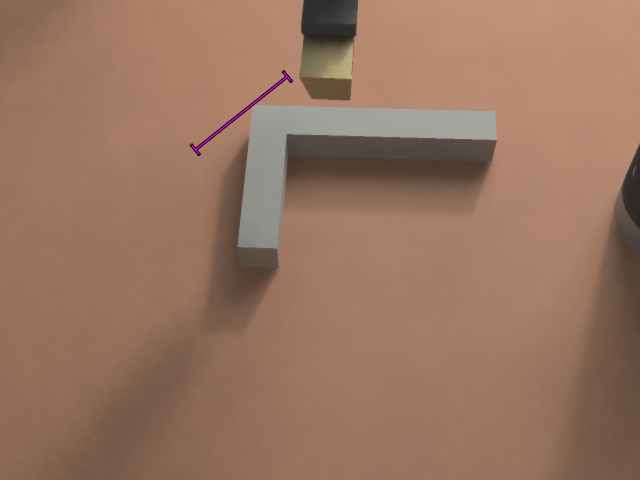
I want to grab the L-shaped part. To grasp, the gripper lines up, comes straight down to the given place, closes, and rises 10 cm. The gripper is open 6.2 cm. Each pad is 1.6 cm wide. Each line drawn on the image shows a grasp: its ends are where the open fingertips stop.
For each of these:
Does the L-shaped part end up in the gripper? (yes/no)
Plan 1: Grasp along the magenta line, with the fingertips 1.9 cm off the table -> no
